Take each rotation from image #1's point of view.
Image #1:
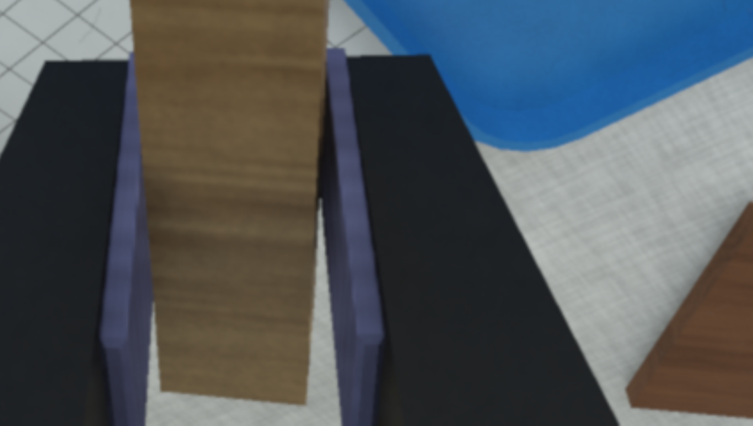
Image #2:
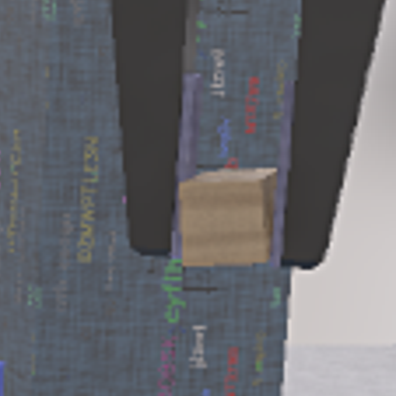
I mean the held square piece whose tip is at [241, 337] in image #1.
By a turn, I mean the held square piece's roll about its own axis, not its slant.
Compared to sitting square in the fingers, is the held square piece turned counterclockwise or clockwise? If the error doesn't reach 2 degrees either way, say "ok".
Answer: clockwise

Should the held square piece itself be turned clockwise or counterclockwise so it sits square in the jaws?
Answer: counterclockwise
